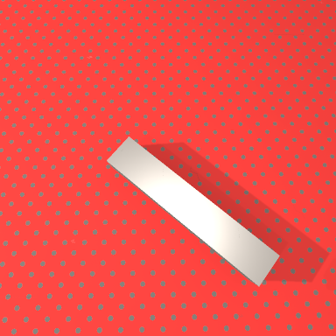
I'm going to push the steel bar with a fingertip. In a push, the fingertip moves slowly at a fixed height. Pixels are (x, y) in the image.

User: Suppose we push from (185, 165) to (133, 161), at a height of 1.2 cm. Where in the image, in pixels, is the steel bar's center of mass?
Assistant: (188, 207)

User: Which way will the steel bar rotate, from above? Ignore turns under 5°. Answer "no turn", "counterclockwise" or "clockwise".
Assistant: counterclockwise
